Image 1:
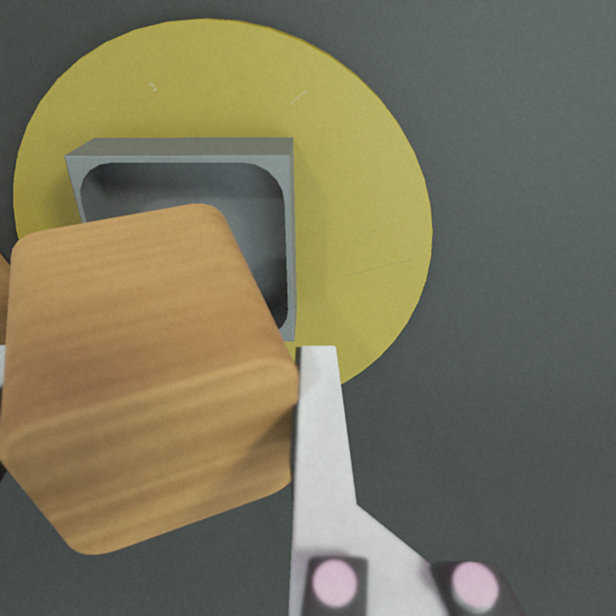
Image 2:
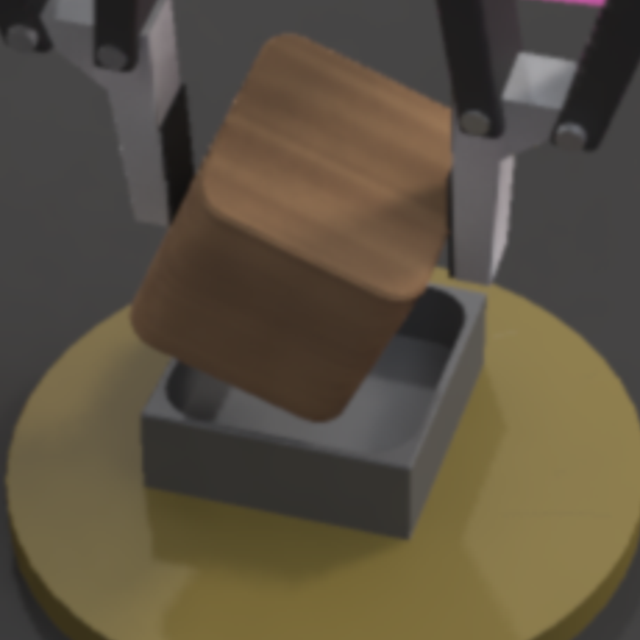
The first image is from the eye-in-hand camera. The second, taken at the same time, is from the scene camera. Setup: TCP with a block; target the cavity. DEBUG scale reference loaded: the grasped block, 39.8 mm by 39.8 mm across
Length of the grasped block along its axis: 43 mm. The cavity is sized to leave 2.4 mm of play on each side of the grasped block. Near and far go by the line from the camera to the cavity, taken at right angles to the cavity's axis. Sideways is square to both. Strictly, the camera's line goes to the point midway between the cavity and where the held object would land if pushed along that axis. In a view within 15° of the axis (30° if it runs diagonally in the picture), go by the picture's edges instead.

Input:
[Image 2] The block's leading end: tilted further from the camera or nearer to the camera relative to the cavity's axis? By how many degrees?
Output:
further, 20°
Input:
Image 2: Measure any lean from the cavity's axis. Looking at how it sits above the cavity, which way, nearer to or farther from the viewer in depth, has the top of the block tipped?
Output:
Toward the viewer
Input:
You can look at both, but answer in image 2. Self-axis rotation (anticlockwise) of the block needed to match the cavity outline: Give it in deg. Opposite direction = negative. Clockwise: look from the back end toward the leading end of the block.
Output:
0
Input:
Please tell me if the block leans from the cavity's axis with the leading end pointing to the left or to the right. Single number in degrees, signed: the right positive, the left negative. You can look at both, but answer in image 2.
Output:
-17
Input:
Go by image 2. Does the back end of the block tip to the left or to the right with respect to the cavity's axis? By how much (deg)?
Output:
right, 17°
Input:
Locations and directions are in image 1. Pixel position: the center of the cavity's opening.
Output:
(190, 258)
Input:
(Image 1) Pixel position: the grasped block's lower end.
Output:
(140, 294)
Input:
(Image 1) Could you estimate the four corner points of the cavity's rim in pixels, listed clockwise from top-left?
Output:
(71, 162), (283, 162), (289, 338), (116, 336)
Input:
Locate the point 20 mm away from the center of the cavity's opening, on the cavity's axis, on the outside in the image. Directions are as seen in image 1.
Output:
(168, 303)
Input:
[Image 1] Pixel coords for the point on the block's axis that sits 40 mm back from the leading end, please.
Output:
(175, 453)
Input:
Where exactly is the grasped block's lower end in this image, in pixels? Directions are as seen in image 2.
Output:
(267, 294)
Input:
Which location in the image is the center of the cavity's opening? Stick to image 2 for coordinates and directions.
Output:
(318, 351)
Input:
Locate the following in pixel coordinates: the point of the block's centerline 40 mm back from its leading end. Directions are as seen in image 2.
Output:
(339, 172)
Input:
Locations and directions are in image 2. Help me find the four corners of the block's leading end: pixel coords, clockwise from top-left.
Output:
(206, 162), (404, 259), (331, 431), (122, 332)
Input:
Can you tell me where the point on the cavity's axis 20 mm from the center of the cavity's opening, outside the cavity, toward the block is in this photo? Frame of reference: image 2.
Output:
(318, 261)
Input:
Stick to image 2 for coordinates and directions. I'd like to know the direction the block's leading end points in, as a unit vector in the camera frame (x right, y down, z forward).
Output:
[-0.39, 0.55, 0.73]
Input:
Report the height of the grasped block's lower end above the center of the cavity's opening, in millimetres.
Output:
12.6 mm
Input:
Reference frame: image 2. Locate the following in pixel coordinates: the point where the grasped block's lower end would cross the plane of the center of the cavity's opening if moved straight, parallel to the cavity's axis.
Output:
(268, 350)
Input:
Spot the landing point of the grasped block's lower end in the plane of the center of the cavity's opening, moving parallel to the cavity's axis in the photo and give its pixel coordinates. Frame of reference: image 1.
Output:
(157, 267)
